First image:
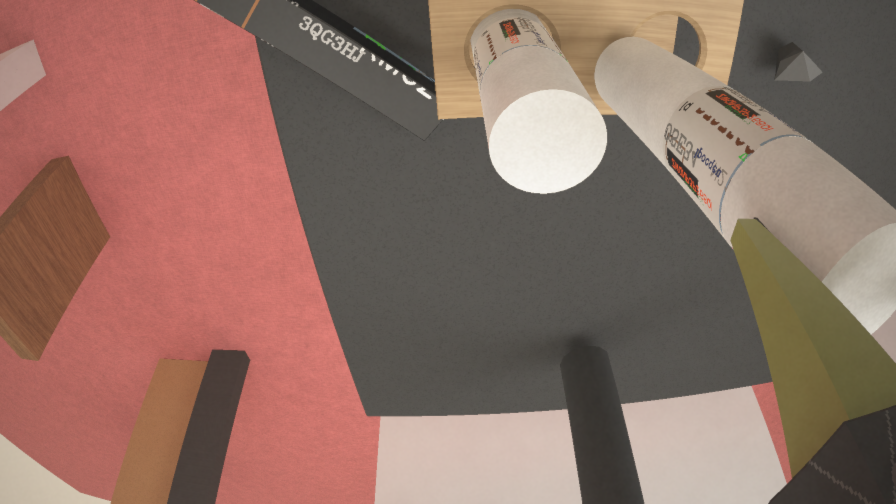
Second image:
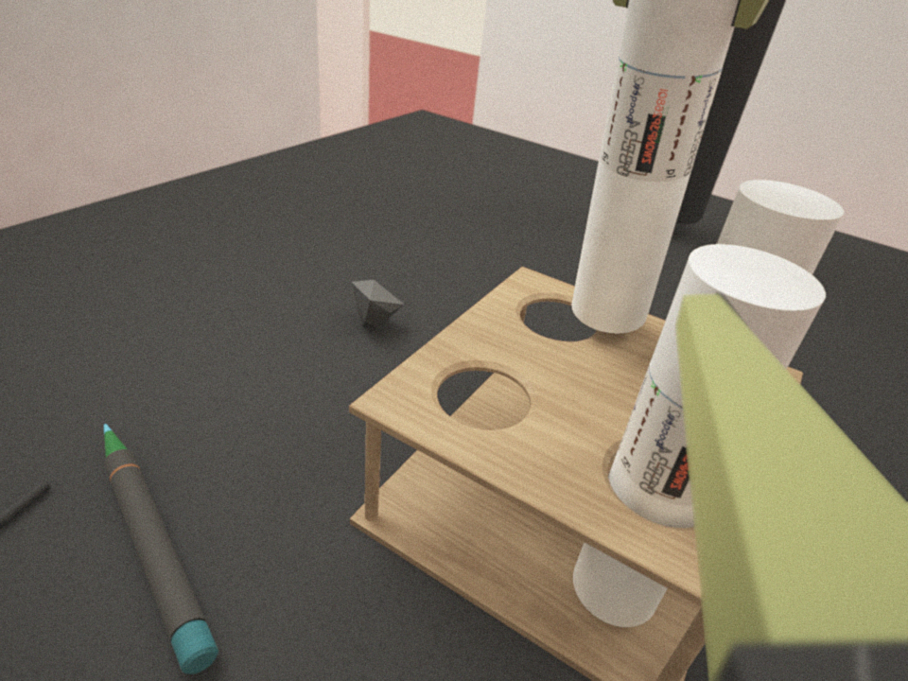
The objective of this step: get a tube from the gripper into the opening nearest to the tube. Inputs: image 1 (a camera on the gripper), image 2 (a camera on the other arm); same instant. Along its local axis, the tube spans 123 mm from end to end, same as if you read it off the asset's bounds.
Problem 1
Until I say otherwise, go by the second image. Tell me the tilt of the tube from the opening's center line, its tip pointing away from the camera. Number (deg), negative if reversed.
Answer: 7
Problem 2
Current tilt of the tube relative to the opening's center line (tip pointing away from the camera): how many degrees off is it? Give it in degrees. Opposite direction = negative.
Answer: 7
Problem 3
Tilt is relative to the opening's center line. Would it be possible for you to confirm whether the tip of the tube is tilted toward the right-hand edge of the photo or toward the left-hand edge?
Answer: It is tilted toward the right-hand edge.
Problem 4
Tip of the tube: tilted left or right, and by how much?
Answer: Right by 3°
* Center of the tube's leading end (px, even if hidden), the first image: [630, 74]
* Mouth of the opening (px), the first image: [667, 54]
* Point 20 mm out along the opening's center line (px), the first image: [689, 74]
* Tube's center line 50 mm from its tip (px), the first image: [692, 122]
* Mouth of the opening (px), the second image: [559, 315]
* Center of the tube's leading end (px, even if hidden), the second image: [608, 311]
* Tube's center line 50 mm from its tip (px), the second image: [637, 194]
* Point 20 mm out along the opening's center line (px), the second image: [569, 272]
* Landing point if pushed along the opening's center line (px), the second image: [604, 324]
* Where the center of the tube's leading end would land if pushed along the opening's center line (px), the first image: [624, 67]
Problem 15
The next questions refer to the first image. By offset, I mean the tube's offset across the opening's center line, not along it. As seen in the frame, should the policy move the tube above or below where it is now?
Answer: Above
